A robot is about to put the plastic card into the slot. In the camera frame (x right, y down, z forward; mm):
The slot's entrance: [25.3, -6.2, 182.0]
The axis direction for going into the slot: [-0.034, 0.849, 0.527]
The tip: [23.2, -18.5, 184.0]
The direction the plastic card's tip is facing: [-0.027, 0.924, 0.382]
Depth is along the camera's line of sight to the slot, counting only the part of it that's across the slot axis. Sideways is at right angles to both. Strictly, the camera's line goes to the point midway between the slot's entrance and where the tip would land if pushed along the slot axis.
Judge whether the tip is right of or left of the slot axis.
left

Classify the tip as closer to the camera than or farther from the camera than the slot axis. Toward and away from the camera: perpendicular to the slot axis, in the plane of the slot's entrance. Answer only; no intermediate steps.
farther

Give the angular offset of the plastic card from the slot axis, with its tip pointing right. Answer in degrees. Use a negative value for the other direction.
2

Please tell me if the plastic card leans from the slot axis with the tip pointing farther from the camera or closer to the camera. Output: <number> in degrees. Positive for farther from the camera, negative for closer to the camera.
-9
